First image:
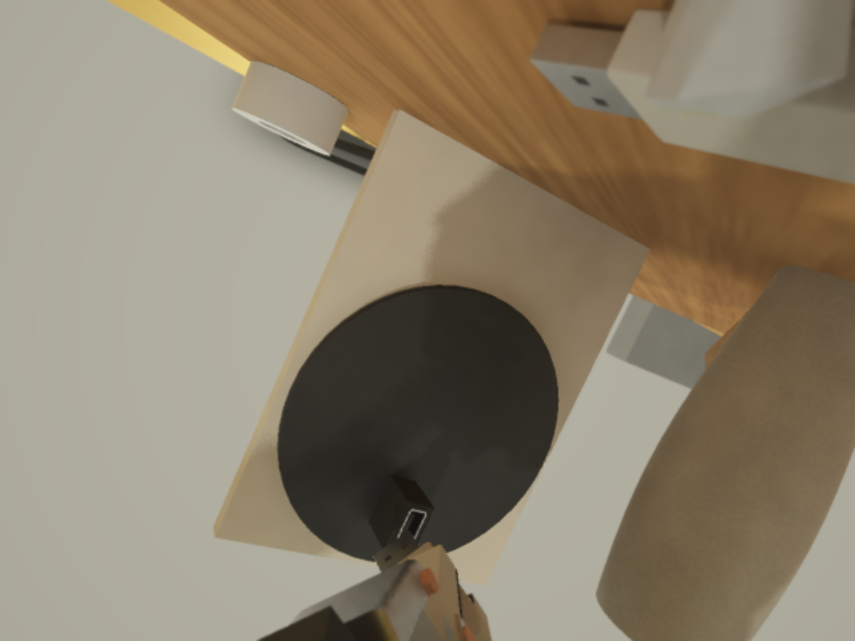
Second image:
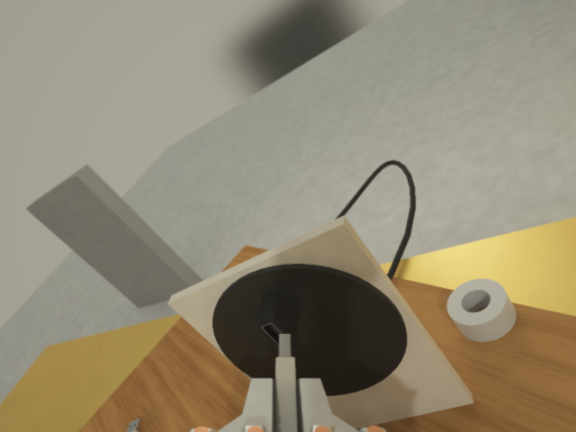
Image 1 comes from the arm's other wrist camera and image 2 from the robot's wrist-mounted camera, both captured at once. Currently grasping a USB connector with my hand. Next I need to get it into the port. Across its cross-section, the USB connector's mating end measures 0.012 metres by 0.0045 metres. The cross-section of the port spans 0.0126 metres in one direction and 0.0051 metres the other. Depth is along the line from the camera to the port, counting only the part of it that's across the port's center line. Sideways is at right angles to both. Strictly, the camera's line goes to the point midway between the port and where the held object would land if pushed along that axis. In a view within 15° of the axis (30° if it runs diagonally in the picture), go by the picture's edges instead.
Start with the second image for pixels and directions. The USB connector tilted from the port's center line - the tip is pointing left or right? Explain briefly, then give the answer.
Tip at (284, 343)
30 mm back along its center line: (285, 416)
If it were straight, that would be at (272, 414)
The difference has a component of 13.7 px right
At about 2.92 px/mm, that's 13.7 / 2.92 = 4.7 mm
Its rear end leans asin(4.7 / 30) = 9° that way, so its tip points left
So: Left
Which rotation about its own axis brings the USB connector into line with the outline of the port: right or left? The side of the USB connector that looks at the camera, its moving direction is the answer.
Left
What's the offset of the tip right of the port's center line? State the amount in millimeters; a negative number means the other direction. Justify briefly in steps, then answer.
Tip at (284, 343), port at (275, 334)
Gap along the axis ≈ 8.4 mm
Pushed straight in, it lands at (287, 326)
Its miss has a component of 10.4 px right
Scale that way ≈ 2.39 px/mm
Offset = 10.4 / 2.39 = 4.4 mm
So: 4.4
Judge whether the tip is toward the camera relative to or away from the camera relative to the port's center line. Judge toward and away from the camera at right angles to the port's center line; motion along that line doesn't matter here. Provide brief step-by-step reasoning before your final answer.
The second image: tip at (284, 343), port at (275, 334)
The first image: tip at (394, 548), port at (409, 530)
Let g be the gap along the axis, d the offset away from the second image's camera, and s the offset to the right in the second image
s ≈ 4.4 mm
In the second image it looks 2.6 mm out along the axis: 0.78 g + 0.62 d - 0.01 s = 2.6
In the first image it looks -6.0 mm across the axis (right is positive): 1.0 d + 0.07 s = -6.0
Solving: g = 8.4 mm, d = -6.3 mm
So: Toward
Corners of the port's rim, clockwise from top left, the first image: (411, 509), (425, 513), (408, 550), (393, 547)
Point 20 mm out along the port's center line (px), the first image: (436, 573)
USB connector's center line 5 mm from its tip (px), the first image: (399, 557)
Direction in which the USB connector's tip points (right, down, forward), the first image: [-0.32, -0.13, 0.94]
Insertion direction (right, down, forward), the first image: [-0.37, -0.27, 0.89]
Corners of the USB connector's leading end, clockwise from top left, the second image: (279, 333), (290, 333), (289, 352), (278, 352)
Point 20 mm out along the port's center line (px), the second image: (267, 375)
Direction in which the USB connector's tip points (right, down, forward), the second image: [-0.02, -0.60, 0.80]
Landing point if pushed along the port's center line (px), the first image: (385, 531)
